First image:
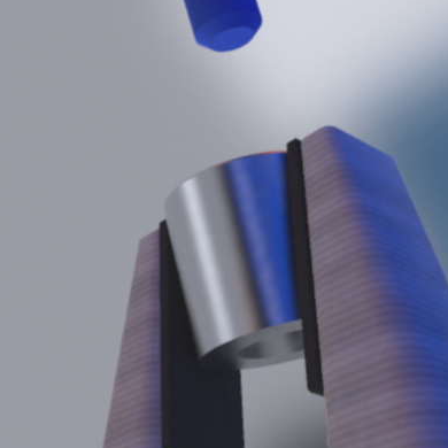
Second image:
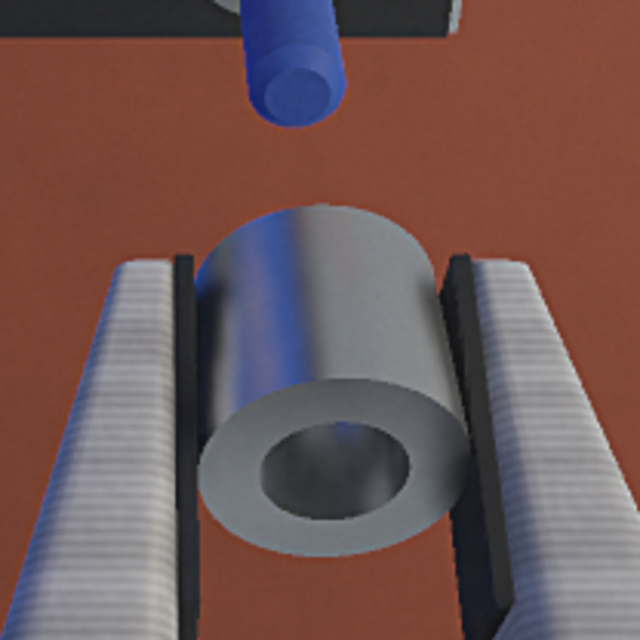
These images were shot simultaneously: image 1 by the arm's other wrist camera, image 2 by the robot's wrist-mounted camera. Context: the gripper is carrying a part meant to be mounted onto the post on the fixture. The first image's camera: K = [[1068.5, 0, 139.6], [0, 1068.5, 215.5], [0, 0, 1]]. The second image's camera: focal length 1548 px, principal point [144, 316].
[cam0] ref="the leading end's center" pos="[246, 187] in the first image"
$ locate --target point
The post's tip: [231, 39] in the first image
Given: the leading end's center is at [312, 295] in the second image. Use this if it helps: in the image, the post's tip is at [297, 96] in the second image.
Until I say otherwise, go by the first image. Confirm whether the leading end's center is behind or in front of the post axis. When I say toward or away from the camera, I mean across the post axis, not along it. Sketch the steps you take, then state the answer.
The first image: leading end at [246, 187], post at [231, 39]
The second image: leading end at [312, 295], post at [297, 96]
Let g be the gap along the axis, d the offset away from the first image's camera, and s the offset to the right in the first image
s ≈ -2.3 mm
In the first image it looks 11.4 mm out along the axis: 0.89 g + 0.45 d + 0.01 s = 11.4
In the second image it looks 11.0 mm out along the axis: 0.56 g - 0.55 d - 0.62 s = 11.0
Solving: g = 14.3 mm, d = -2.9 mm
=> in front
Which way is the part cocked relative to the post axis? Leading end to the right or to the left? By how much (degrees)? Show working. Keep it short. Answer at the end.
Leading end at [246, 187]
10 mm back along its center line: [277, 306]
If it were straight, that would be at [281, 306]
The difference has a component of 3.8 px to the left
At about 13.21 px/mm, that's 3.8 / 13.21 = 0.3 mm
Its back end leans asin(0.3 / 10) = 2° that way, so its leading end points to the right
=> right, 2°
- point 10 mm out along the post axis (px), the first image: [263, 143]
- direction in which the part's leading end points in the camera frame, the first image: [-0.20, -0.92, 0.35]
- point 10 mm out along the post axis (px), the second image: [310, 195]
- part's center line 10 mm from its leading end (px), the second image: [328, 428]
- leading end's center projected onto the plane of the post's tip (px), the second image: [293, 146]
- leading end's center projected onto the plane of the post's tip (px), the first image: [201, 32]
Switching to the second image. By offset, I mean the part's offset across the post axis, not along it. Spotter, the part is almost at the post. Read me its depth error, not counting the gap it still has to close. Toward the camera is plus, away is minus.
-3.7 mm
